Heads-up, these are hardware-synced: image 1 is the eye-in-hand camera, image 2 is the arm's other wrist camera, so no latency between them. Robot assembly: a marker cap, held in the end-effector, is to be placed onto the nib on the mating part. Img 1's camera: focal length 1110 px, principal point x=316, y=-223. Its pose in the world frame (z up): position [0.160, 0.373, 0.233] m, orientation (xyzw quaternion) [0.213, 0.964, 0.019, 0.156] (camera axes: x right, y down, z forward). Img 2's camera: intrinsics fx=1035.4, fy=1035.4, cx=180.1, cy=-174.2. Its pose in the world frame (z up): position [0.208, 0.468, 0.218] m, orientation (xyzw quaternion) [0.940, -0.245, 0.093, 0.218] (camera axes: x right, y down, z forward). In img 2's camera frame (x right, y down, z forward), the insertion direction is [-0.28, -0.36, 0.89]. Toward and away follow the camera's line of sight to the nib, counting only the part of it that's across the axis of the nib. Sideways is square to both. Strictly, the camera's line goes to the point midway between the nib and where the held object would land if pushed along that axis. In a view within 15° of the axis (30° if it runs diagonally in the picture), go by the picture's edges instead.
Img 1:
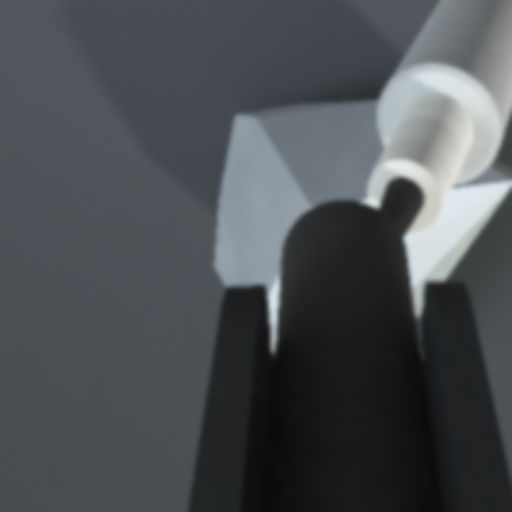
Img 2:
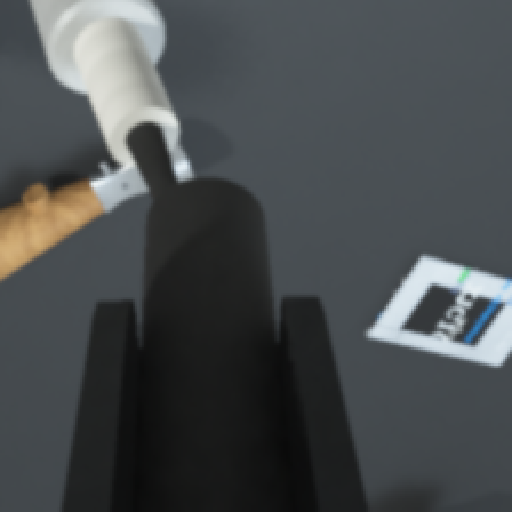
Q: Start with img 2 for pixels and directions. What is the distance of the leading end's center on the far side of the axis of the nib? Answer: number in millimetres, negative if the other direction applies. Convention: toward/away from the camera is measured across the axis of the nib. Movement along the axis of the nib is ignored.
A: 1
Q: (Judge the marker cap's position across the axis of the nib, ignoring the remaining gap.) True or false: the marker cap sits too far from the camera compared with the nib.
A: True
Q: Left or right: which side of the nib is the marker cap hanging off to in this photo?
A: right
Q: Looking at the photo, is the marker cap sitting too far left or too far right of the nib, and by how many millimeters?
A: Too far right, 2 mm
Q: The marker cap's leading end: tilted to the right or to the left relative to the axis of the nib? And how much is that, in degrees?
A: right, 15 degrees
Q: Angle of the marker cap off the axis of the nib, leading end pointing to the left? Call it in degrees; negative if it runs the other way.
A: -15
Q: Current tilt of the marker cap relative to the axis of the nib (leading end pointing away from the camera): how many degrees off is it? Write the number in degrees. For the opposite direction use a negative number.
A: 6
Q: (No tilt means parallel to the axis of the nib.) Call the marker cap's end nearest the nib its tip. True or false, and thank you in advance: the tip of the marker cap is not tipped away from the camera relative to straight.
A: False
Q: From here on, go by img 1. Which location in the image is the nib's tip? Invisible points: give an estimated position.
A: x=377, y=255
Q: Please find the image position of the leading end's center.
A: x=344, y=257
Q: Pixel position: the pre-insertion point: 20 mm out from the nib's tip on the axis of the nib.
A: x=296, y=428
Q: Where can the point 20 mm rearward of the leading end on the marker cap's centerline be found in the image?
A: x=350, y=449
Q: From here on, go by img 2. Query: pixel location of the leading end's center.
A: x=205, y=222
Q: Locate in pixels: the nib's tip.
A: x=174, y=213
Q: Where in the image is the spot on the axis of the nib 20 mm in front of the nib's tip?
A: x=261, y=432
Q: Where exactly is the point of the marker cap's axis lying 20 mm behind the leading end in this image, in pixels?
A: x=212, y=454
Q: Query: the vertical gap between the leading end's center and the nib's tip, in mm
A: 1 mm
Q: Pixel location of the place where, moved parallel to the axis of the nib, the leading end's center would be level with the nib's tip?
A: x=200, y=210
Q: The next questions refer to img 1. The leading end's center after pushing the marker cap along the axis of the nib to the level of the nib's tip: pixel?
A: x=349, y=247
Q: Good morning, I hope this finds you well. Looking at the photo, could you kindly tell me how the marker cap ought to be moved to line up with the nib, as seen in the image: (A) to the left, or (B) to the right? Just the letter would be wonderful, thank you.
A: B
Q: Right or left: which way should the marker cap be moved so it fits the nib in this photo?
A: right
